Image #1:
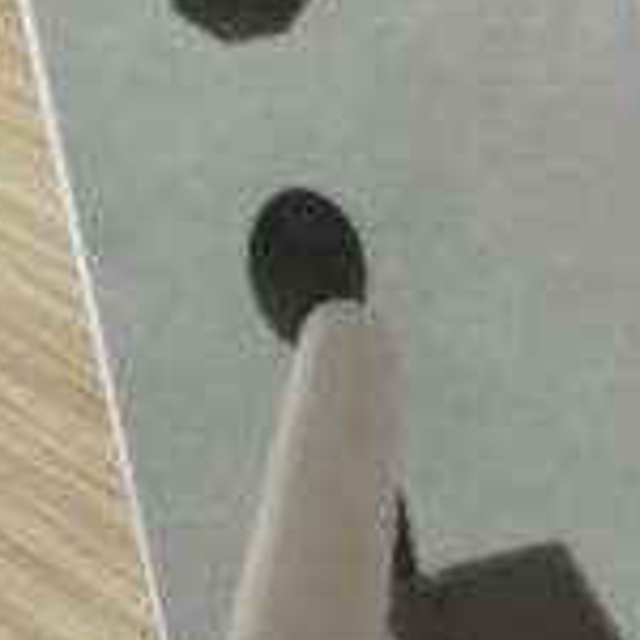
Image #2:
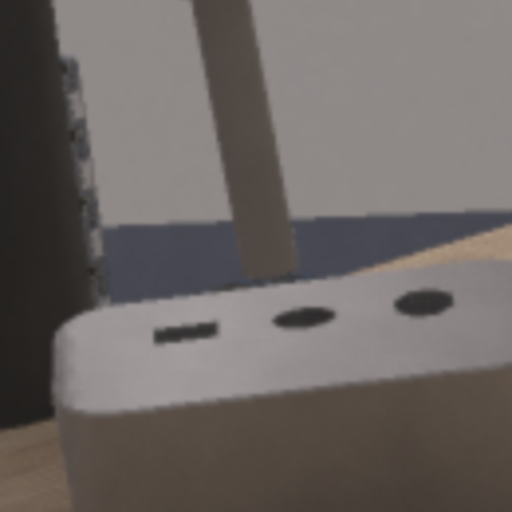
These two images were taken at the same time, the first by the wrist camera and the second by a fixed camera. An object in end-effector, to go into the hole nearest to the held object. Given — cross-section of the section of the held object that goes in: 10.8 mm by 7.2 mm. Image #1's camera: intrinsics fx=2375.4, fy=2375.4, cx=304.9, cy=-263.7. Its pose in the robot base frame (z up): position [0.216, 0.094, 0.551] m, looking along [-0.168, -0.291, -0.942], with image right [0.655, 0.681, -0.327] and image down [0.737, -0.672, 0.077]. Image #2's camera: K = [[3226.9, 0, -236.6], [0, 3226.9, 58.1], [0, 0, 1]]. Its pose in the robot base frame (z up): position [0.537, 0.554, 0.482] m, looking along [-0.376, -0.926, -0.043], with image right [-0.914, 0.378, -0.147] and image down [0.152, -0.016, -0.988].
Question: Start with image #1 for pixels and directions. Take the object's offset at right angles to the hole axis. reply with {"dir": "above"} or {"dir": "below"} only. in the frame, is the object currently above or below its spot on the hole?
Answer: {"dir": "below"}
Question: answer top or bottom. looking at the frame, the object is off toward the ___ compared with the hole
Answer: bottom
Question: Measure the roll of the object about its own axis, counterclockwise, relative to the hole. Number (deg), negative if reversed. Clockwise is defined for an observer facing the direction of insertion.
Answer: 1
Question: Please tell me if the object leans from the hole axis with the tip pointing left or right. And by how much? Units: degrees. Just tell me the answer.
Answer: right, 3 degrees
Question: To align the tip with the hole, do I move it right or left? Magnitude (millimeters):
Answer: left, 3.3 mm
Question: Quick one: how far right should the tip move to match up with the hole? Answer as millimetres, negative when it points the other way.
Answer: -3.3
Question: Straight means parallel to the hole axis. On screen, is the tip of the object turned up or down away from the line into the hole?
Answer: up
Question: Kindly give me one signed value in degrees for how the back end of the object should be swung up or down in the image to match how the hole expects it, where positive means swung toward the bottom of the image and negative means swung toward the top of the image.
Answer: -3°
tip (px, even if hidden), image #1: (352, 373)
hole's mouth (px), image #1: (307, 270)
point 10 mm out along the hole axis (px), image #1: (304, 304)
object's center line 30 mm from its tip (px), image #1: (323, 549)
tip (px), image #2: (271, 273)
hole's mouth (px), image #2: (304, 318)
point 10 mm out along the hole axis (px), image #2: (297, 271)
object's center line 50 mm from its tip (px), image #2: (225, 28)
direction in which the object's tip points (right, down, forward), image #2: [0.22, 0.93, 0.29]
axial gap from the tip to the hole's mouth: 11.6 mm
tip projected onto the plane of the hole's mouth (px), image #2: (279, 326)
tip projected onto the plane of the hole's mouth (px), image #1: (352, 329)
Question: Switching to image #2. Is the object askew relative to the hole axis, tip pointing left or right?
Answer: right
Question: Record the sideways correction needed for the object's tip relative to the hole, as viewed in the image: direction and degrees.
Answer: Left, 2°
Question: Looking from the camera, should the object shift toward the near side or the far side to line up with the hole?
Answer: Far side
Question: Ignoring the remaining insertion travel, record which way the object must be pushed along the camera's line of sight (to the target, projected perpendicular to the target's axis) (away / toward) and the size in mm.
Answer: Away, 2.3 mm
